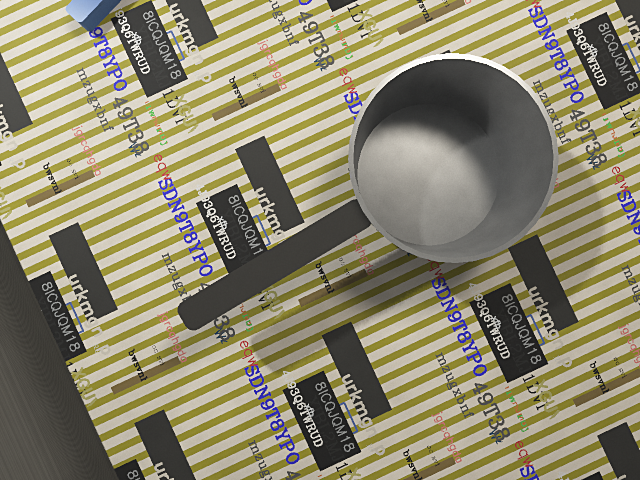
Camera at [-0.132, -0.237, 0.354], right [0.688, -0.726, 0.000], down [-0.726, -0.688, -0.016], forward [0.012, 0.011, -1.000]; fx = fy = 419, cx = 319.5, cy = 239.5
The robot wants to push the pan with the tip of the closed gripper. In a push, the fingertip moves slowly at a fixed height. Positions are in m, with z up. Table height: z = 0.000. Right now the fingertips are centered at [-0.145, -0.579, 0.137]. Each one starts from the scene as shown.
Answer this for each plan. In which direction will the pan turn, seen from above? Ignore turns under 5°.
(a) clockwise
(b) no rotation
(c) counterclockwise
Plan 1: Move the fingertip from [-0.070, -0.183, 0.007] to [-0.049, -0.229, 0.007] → b
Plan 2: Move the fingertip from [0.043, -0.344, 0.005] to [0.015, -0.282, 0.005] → c
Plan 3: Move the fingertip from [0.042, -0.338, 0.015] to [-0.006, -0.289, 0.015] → b
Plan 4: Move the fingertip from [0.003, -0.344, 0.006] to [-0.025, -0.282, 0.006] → b
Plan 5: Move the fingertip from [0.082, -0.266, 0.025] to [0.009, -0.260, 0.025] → b
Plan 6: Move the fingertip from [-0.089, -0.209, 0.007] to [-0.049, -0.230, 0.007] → a
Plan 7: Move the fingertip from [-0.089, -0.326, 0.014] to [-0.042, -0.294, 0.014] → c
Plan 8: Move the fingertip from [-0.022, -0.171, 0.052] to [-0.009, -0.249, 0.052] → a
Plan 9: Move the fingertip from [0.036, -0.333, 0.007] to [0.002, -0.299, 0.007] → b
